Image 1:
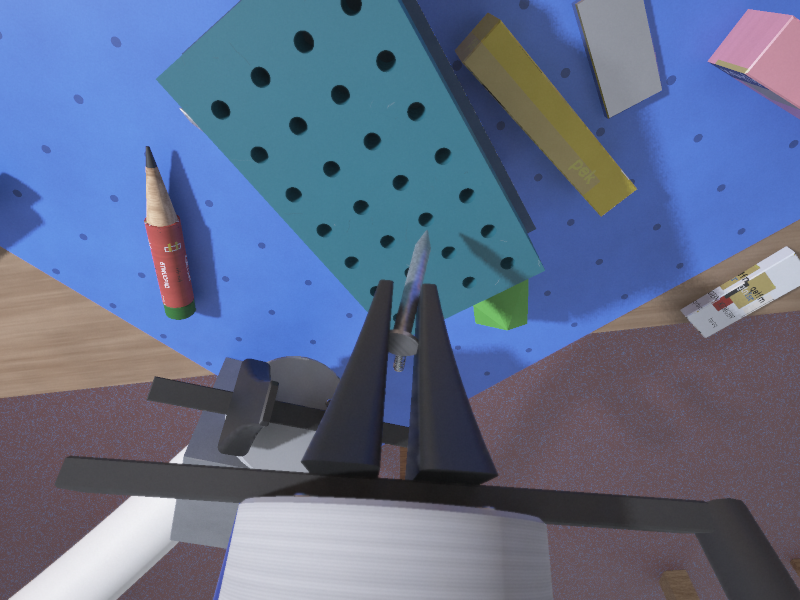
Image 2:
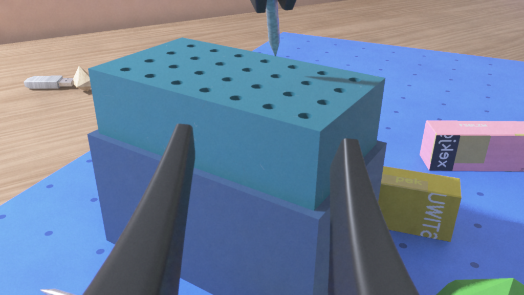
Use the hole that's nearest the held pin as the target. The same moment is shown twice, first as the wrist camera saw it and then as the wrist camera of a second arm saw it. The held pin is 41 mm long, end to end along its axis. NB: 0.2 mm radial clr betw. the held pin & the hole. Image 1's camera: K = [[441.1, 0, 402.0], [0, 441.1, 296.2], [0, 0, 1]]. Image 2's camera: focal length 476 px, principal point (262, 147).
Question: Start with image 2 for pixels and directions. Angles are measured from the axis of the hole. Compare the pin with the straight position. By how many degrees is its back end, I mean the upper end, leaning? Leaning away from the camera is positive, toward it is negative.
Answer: -19°
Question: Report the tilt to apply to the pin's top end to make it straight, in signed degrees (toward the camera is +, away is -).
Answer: -19°
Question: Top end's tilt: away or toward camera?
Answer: toward
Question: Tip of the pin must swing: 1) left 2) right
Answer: 1
